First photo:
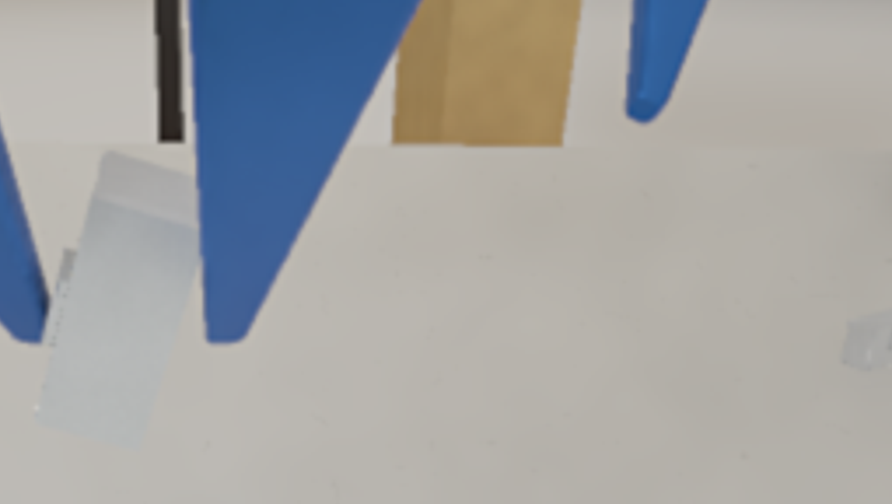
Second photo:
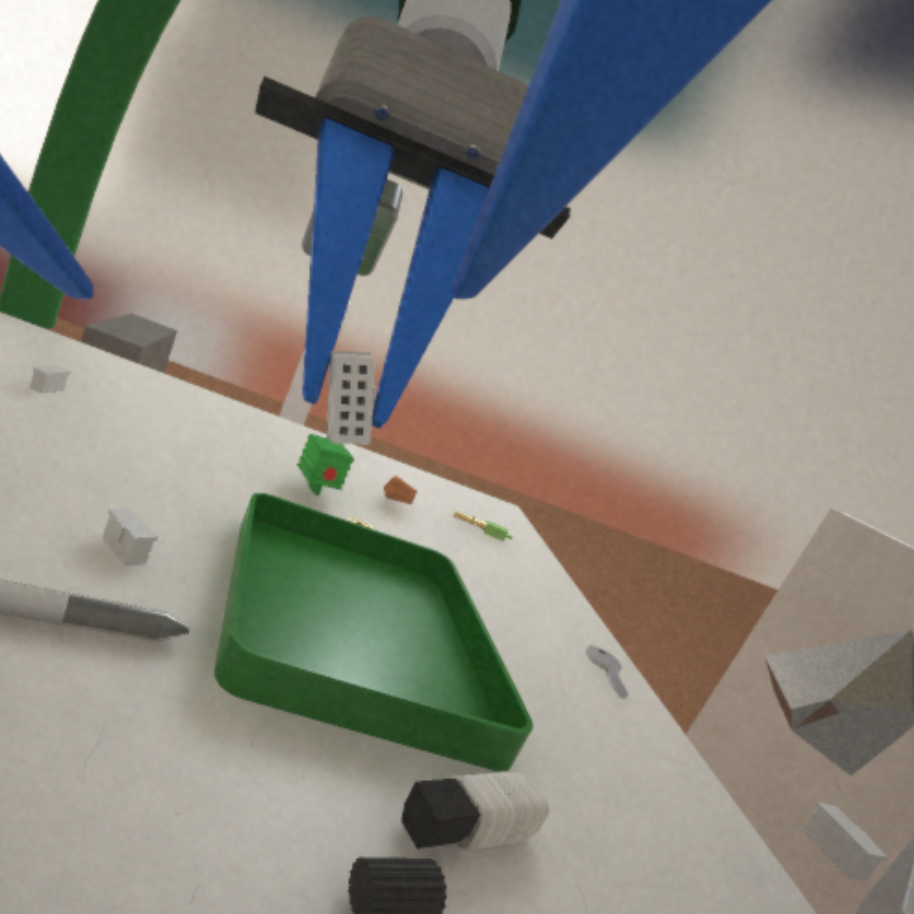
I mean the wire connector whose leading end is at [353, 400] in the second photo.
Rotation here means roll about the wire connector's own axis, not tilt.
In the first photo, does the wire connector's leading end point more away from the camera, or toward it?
Away
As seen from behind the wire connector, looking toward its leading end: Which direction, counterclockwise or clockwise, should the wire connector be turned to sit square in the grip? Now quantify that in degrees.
Counterclockwise, 17.8°
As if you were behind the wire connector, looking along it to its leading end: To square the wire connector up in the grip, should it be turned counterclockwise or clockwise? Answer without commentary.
Counterclockwise
